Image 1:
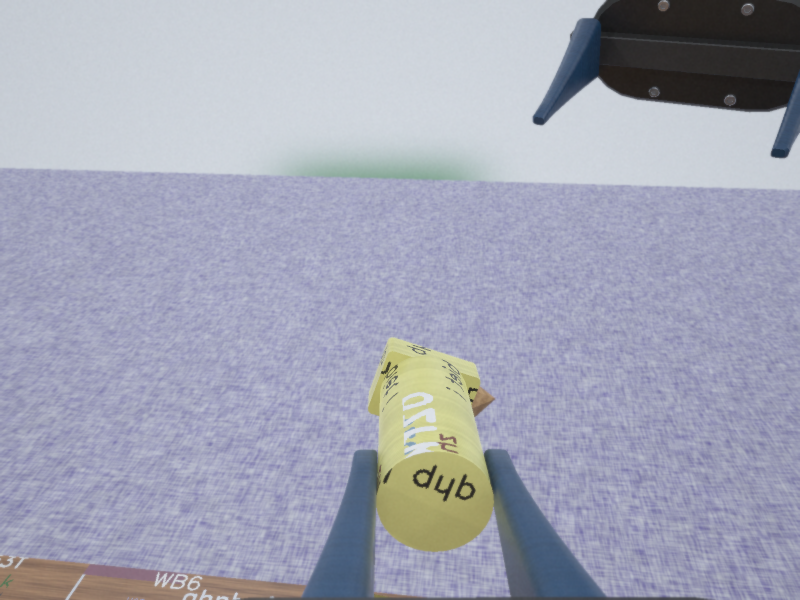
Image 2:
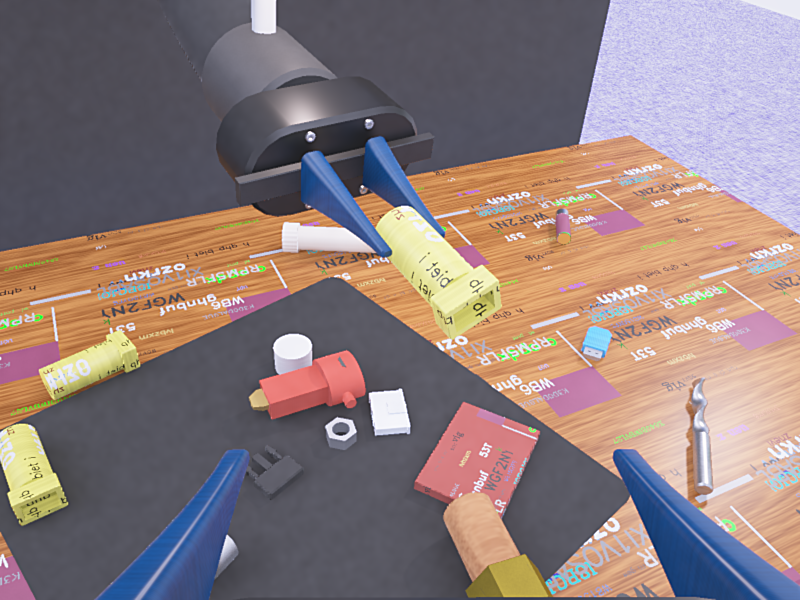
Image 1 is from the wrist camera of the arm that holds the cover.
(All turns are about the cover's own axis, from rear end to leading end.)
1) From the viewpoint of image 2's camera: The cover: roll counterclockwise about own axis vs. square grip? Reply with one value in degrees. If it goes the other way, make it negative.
19
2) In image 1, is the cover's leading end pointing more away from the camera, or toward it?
away
